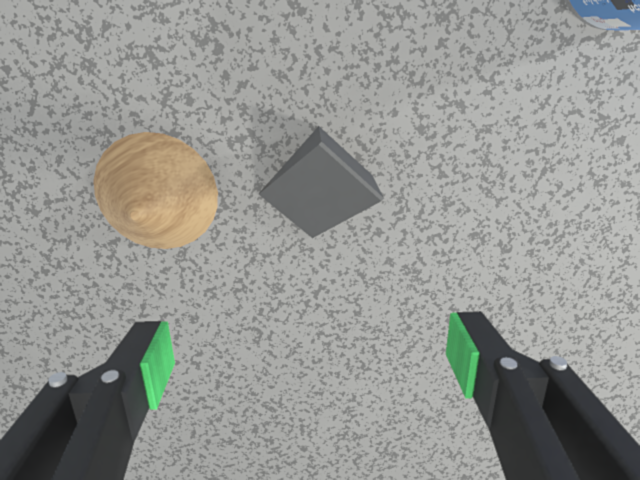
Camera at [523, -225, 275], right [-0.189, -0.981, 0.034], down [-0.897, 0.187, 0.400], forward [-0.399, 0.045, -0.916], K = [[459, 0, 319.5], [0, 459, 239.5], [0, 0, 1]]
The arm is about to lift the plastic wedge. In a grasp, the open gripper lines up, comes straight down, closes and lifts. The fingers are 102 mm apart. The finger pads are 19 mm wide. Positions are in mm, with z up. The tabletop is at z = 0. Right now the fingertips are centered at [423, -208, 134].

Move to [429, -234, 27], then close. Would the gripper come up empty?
Yes

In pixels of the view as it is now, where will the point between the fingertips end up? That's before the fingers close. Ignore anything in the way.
[350, 211]

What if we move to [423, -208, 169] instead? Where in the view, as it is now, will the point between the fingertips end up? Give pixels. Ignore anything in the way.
[312, 406]

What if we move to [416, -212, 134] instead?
[325, 350]

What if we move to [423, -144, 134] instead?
[146, 367]

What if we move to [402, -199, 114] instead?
[300, 353]
